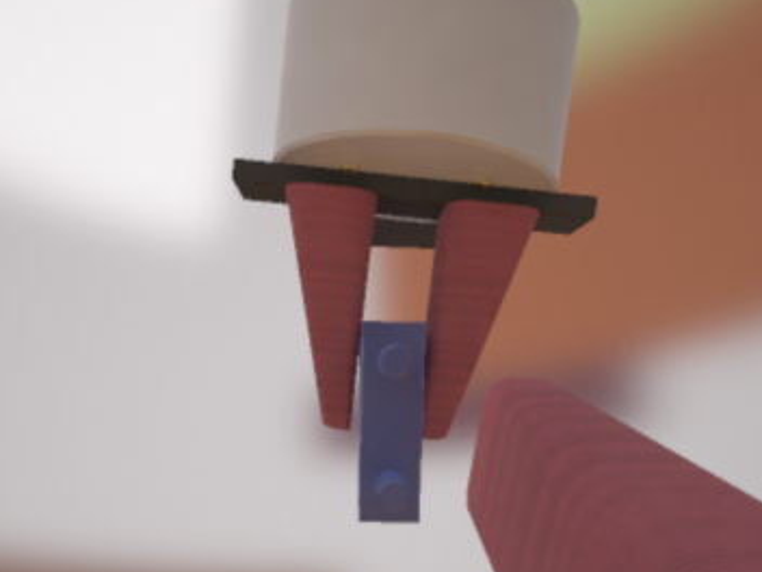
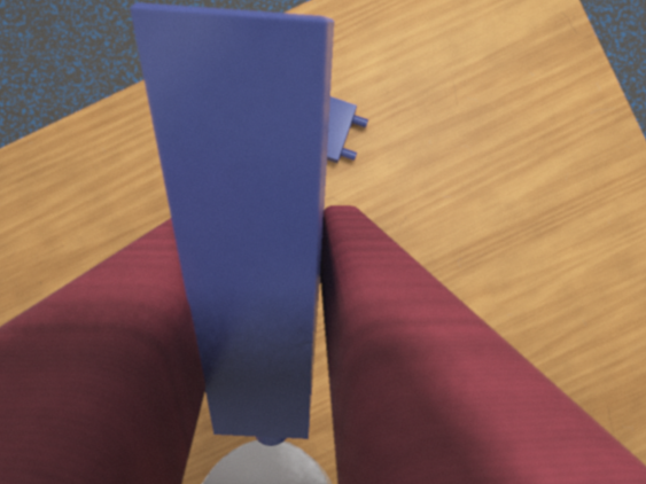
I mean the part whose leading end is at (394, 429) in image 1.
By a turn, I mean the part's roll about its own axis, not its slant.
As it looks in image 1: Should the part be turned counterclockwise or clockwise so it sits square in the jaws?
clockwise
